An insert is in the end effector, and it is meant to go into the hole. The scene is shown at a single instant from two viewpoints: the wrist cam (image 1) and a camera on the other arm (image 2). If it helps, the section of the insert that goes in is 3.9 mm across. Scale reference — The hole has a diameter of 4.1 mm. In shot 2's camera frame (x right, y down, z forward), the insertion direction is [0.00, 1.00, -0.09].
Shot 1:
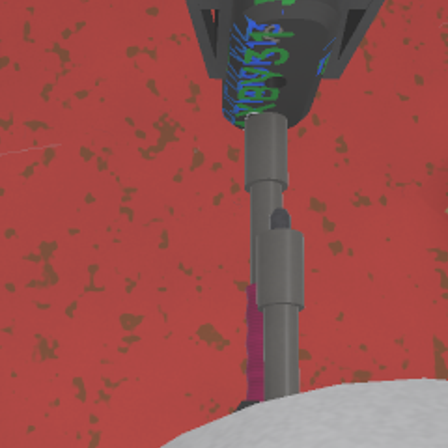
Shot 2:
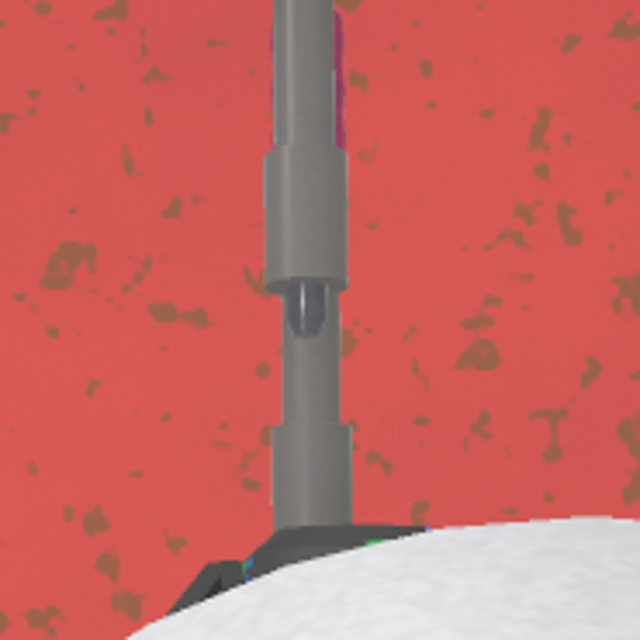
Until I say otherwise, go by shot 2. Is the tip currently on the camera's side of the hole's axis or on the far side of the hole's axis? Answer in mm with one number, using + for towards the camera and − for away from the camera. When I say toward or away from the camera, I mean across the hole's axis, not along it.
-6.0
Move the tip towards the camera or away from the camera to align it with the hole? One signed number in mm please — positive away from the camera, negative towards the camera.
-6.0
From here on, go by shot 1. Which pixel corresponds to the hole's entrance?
[275, 82]
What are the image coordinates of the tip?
[279, 210]
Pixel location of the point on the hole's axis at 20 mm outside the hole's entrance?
[276, 191]
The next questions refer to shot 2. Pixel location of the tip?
[306, 335]
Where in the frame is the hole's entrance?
[332, 543]
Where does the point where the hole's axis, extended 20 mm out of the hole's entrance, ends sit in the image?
[330, 331]
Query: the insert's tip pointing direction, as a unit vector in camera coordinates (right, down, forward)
[0.00, 1.00, -0.09]
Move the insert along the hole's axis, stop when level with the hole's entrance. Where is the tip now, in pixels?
[309, 548]
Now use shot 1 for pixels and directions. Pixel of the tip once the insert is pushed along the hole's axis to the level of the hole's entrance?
[278, 100]
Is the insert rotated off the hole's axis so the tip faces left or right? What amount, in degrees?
0 degrees
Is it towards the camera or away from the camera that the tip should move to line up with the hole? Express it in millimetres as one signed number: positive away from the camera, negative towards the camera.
-6.3
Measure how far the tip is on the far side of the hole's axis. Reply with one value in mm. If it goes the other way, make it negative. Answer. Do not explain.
+6.3
